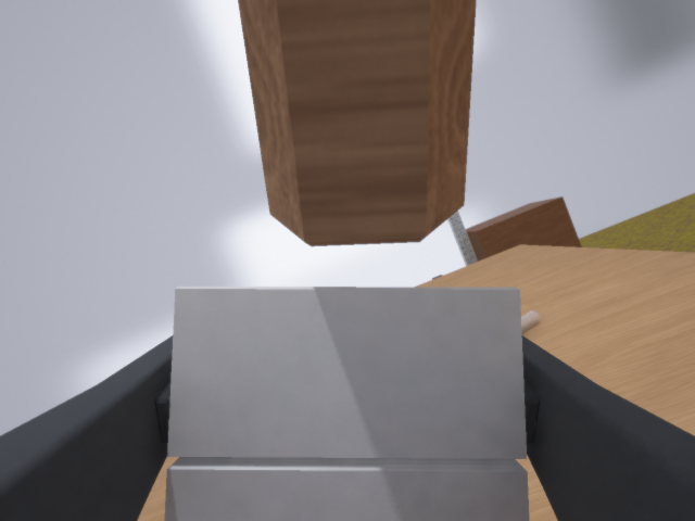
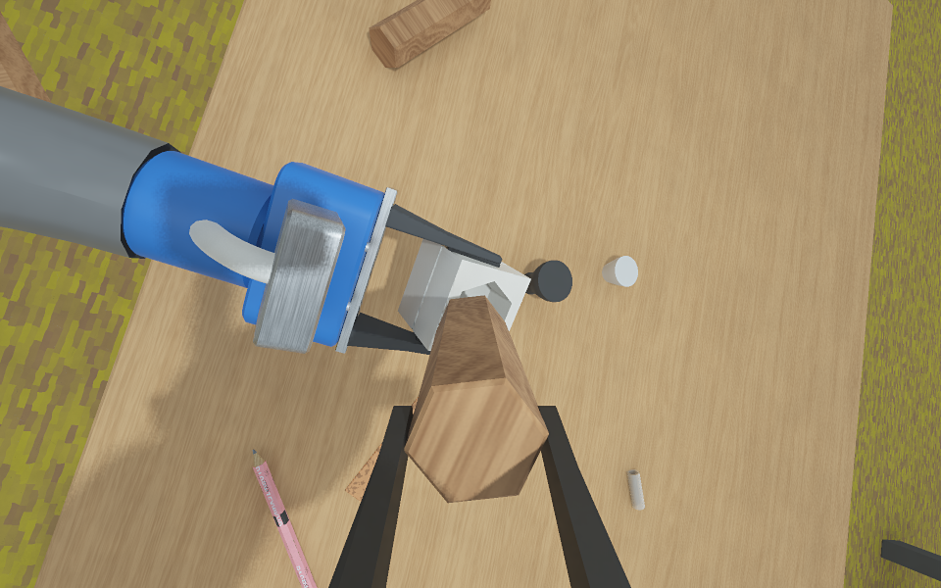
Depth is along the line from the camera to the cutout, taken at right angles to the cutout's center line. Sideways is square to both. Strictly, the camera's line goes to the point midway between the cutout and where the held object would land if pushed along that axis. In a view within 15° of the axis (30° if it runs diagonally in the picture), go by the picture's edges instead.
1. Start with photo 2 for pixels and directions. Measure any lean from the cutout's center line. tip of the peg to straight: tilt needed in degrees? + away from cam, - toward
-28°

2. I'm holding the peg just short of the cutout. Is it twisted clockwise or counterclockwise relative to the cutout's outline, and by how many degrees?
Clockwise, 3 degrees.

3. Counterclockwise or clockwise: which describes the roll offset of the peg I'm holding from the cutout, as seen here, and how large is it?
Clockwise, 3°.

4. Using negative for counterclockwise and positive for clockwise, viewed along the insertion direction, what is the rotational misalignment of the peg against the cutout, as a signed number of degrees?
+3°

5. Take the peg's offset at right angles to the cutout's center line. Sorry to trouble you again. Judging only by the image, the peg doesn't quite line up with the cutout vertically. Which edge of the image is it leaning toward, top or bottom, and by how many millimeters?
Bottom, 8.8 mm

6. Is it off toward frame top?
No

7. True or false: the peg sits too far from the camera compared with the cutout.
False
